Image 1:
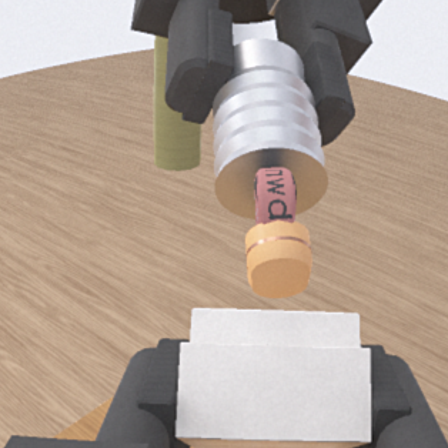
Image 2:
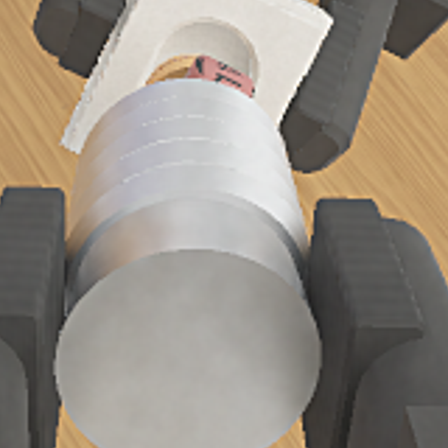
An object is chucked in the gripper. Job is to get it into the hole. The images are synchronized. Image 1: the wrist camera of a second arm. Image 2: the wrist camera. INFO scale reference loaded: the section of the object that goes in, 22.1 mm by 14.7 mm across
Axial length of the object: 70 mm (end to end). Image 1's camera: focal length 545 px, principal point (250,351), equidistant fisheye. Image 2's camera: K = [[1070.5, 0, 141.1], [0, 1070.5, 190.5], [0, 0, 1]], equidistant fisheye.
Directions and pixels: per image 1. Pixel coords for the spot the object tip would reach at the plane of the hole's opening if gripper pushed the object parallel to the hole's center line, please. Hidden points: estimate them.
(279,339)
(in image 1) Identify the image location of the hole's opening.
(271,336)
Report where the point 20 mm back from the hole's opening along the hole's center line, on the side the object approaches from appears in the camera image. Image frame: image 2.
(195,116)
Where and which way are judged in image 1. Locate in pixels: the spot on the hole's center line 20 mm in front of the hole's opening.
(272,251)
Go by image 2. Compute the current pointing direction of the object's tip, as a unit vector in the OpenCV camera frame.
[0.02, -0.42, 0.91]
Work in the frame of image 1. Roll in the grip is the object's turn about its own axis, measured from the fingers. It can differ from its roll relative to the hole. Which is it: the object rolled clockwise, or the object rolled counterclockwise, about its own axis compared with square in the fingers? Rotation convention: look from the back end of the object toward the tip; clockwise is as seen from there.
Clockwise
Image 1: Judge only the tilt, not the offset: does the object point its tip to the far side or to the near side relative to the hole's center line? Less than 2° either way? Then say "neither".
Near side
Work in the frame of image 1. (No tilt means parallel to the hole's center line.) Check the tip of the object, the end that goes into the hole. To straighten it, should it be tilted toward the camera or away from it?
Away from it
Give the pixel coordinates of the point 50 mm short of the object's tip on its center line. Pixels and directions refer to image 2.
(184,269)
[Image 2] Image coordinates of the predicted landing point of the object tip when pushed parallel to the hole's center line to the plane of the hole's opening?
(179,95)
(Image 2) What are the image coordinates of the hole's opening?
(194,90)
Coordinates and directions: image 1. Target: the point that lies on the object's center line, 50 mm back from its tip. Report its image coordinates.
(264,120)
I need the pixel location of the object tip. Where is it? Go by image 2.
(179,113)
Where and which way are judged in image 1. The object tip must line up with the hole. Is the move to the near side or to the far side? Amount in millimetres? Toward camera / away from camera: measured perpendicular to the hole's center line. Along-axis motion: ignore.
Near side, 2.0 mm
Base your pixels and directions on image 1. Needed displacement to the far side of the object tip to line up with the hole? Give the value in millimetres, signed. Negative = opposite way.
-2.0
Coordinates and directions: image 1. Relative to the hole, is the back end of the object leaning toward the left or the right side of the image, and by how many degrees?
Toward the left side, 5.1 degrees
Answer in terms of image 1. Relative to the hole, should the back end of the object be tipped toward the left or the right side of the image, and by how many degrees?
Toward the right side, 5.1 degrees
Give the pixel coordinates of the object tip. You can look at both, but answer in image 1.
(280,279)
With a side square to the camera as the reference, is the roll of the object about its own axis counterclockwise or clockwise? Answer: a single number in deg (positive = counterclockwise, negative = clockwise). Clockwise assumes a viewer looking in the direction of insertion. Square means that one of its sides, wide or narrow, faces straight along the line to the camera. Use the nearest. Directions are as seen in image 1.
3.8
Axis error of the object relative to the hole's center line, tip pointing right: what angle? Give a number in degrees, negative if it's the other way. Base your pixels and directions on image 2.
-1.5
